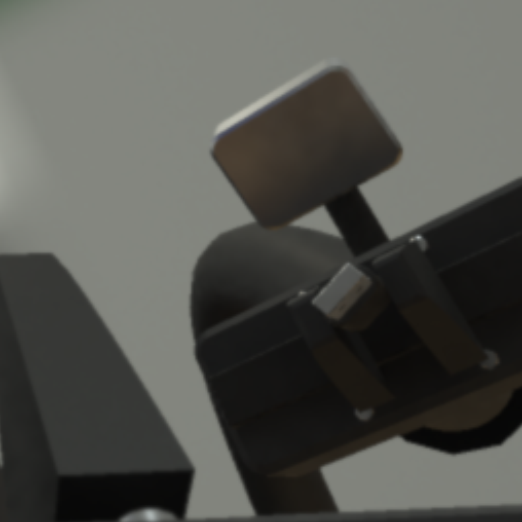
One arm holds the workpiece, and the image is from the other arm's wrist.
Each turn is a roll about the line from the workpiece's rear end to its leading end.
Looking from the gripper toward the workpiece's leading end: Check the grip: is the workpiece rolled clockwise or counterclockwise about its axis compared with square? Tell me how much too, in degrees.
Clockwise, 22 degrees
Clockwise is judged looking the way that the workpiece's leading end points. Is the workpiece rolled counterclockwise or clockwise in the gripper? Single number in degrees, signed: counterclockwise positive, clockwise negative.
-22
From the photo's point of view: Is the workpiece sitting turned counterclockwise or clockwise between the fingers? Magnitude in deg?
Counterclockwise, 22 degrees
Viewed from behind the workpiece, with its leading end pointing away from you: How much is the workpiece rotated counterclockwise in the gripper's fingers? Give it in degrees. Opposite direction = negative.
-22
